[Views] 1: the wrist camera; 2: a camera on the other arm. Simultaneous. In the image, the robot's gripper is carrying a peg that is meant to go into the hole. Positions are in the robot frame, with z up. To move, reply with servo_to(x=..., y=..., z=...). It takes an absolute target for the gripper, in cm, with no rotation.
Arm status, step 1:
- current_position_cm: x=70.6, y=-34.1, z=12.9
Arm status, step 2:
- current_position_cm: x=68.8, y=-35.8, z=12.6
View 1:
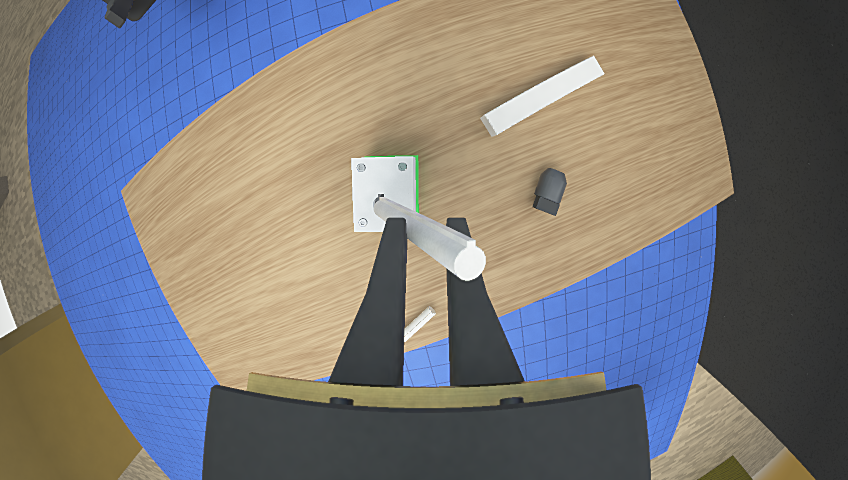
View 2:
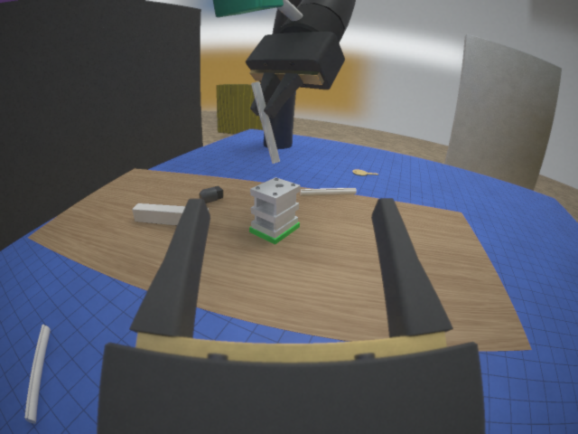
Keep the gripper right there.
servo_to(x=68.8, y=-35.8, z=12.6)
